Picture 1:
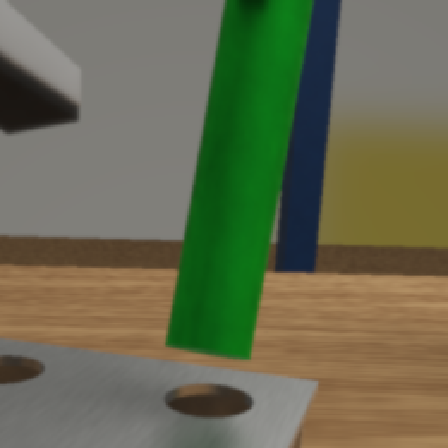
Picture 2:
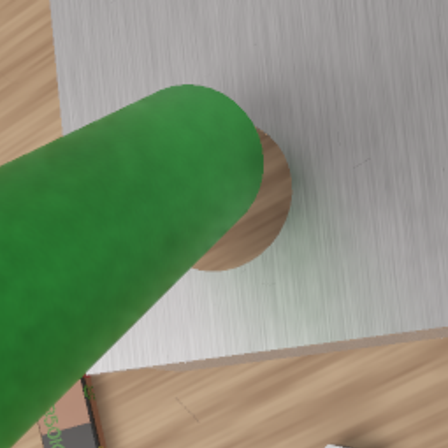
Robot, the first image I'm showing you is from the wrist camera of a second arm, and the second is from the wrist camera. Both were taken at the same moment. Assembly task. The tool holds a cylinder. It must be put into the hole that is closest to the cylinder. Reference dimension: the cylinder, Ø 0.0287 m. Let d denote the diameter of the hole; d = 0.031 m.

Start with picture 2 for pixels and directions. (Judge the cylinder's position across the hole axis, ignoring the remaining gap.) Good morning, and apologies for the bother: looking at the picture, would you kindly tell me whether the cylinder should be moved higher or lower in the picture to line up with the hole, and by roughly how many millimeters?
Lower, by 2.9 mm
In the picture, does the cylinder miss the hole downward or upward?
It misses upward in the picture.
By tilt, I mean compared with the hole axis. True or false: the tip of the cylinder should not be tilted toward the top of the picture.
True
